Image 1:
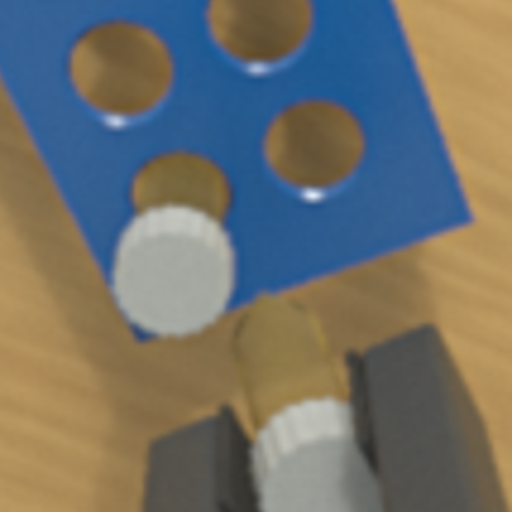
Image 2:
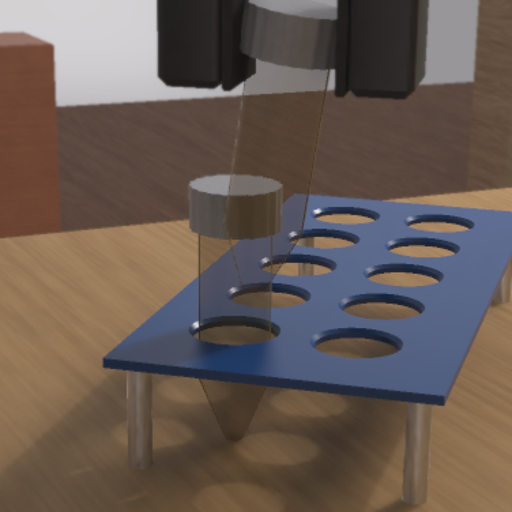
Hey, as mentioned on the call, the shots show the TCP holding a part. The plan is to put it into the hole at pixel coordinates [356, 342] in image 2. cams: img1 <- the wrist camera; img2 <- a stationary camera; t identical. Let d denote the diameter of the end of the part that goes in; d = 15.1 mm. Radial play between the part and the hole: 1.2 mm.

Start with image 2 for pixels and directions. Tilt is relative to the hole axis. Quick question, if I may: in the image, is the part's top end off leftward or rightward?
It is off 8° rightward.
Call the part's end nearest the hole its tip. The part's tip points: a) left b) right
a
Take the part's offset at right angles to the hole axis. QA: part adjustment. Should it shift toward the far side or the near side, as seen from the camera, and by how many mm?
Far side, 13 mm
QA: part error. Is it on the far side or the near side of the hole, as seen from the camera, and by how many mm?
Near side, 13 mm
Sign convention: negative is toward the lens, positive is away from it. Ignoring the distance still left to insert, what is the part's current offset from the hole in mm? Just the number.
-13
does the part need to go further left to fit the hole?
no
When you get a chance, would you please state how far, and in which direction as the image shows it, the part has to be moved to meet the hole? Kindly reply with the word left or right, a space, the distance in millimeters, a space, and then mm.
right 21 mm
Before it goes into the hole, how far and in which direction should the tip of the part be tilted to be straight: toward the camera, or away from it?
3° toward the camera
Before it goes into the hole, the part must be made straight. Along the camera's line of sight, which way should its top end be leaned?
Away from the camera
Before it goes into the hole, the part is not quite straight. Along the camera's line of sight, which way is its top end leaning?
Toward the camera
